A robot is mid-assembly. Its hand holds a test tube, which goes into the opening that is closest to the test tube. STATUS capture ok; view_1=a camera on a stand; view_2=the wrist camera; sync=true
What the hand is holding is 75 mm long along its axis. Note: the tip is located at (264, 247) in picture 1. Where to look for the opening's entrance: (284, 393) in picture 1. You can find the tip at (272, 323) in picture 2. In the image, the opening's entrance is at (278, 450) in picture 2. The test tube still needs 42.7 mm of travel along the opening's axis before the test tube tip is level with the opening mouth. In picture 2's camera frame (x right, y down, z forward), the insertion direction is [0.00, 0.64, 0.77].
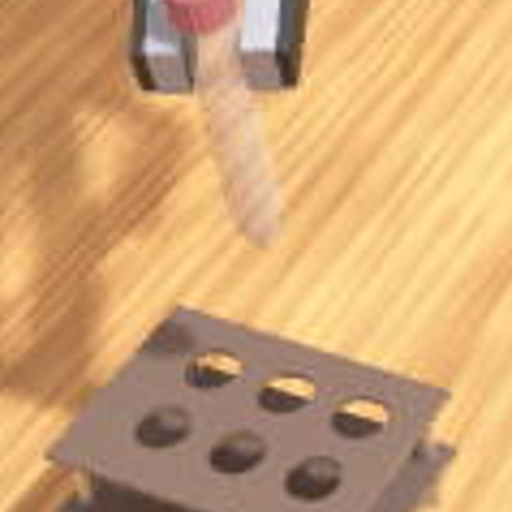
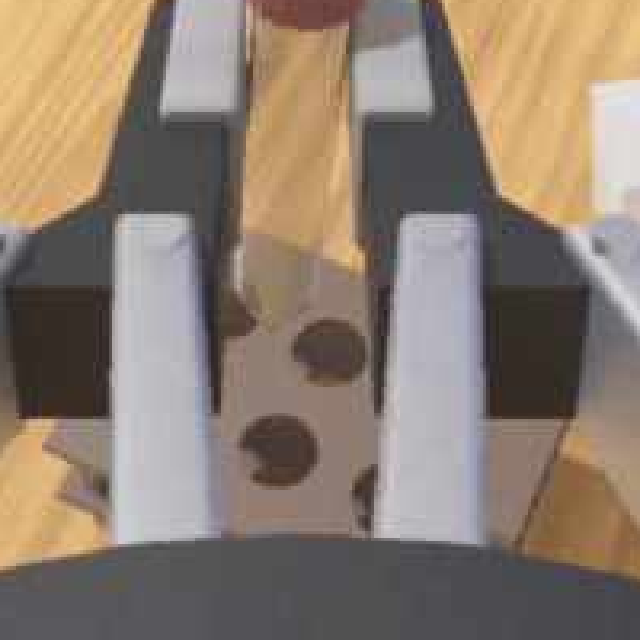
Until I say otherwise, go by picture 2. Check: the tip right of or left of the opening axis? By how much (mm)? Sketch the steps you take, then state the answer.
Tip at (272, 323), opening at (278, 450)
Gap along the axis ≈ 42.7 mm
Pushed straight in, it lands at (275, 460)
Its miss has a component of 2.6 px left
Scale that way ≈ 6.22 px/mm
Offset = 2.6 / 6.22 = 0.4 mm
Final answer: 0.4 mm left
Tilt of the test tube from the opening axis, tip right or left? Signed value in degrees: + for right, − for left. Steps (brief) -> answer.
Tip at (272, 323)
50 mm back along its center line: (295, 85)
If it were straight, that would be at (267, 98)
The difference has a component of 28.9 px right
At about 8.73 px/mm, that's 28.9 / 8.73 = 3.3 mm
Its top leans asin(3.3 / 50) = 4° that way, so its tip points left
Final answer: -4
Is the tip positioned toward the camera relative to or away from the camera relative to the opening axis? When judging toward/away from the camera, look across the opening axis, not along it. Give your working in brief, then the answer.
Picture 2: tip at (272, 323), opening at (278, 450)
Picture 1: tip at (264, 247), opening at (284, 393)
Let g be the gap along the axis, d the offset away from picture 2's camera, and s the offset to the right in picture 2
s ≈ -0.4 mm
In picture 2 it looks 17.2 mm out along the axis: 0.44 g + 0.9 d = 17.2
In picture 1 it looks 31.8 mm out along the axis: 0.72 g - 0.68 d + 0.13 s = 31.8
Solving: g = 42.6 mm, d = -1.7 mm
Final answer: Toward
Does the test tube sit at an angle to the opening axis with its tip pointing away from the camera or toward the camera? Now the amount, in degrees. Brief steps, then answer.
If it were straight, the test tube would be seen about 30° from end-on
It's seen about 33° from end-on
Its top leans 33 - 30 = 3° away from the camera, so its tip points toward the camera
Final answer: 3 degrees toward
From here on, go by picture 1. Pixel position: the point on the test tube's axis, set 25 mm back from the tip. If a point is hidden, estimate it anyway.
(243, 163)
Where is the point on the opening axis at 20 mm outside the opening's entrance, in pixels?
(274, 328)
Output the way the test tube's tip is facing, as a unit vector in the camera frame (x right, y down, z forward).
[0.08, 0.81, 0.58]
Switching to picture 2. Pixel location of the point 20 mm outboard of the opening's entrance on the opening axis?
(276, 391)
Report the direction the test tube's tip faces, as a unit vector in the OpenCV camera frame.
[-0.07, 0.67, 0.74]
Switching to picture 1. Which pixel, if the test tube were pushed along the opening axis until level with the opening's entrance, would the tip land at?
(286, 387)
